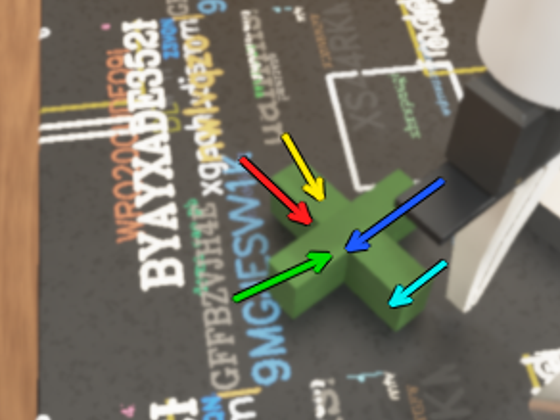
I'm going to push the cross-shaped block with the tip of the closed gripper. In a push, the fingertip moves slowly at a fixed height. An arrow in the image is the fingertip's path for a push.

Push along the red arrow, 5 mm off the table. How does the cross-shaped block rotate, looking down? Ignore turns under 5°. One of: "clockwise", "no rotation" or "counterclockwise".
no rotation
